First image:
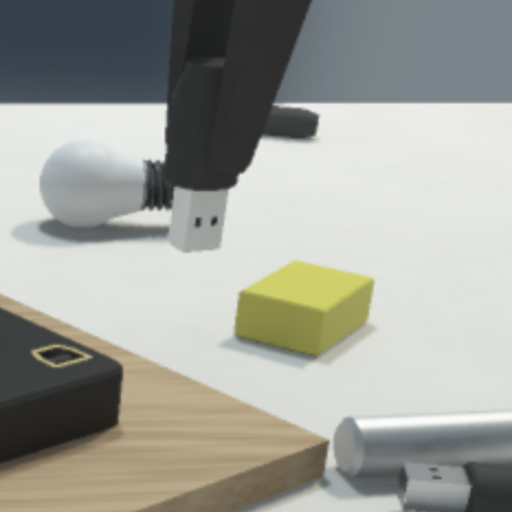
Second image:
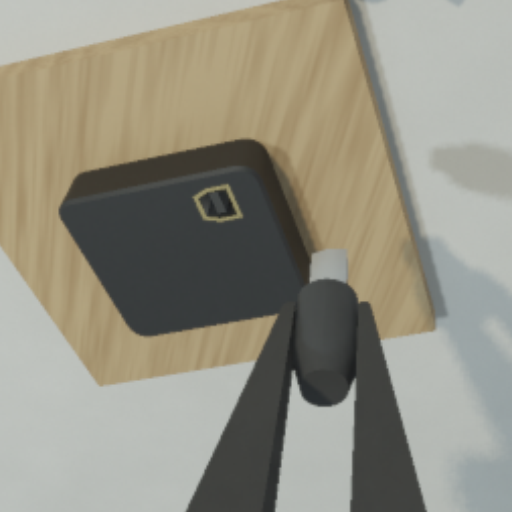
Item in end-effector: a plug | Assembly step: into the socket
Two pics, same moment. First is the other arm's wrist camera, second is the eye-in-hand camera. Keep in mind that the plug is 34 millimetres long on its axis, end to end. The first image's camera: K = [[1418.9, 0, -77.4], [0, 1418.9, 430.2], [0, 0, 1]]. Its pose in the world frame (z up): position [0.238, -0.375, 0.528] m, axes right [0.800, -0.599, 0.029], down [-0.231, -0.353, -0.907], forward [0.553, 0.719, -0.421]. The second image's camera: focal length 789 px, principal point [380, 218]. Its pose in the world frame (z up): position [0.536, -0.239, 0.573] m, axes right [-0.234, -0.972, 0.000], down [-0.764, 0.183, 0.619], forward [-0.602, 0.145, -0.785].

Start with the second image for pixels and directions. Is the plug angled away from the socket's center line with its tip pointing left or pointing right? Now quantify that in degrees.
Left, 1°

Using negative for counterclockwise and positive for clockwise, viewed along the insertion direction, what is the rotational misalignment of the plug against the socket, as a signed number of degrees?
+14°

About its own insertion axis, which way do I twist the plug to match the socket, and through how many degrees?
Counterclockwise, through 14 degrees.

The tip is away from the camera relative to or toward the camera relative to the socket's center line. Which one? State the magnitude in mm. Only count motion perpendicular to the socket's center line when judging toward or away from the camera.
Toward, 15.5 mm

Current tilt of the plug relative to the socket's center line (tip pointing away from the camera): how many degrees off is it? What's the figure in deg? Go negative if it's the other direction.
1

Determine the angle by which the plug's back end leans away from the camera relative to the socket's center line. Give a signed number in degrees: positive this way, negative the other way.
-1
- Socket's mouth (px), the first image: [59, 355]
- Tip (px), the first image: [191, 245]
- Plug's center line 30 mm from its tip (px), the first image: [213, 83]
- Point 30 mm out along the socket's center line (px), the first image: [69, 217]
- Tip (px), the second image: [330, 263]
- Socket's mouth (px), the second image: [217, 204]
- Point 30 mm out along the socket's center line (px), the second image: [194, 288]
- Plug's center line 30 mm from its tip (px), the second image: [324, 372]
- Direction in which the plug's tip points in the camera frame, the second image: [-0.02, -0.61, 0.80]
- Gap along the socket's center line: 32.2 mm
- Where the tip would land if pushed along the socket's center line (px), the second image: [336, 174]
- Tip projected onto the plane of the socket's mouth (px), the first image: [173, 403]
